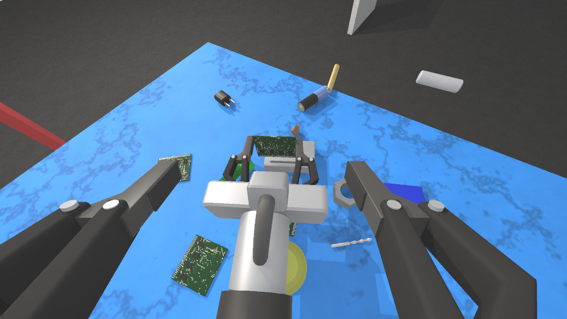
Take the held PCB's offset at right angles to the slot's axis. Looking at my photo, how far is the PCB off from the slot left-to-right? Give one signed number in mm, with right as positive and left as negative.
-18.8 mm
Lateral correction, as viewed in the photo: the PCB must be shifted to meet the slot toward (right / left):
Right
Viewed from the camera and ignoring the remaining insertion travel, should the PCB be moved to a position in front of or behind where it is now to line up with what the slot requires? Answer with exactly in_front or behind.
in_front
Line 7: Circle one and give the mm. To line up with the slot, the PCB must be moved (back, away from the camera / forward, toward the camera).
Forward, toward the camera, 7.7 mm
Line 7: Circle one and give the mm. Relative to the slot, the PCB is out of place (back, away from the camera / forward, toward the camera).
Back, away from the camera, 7.7 mm
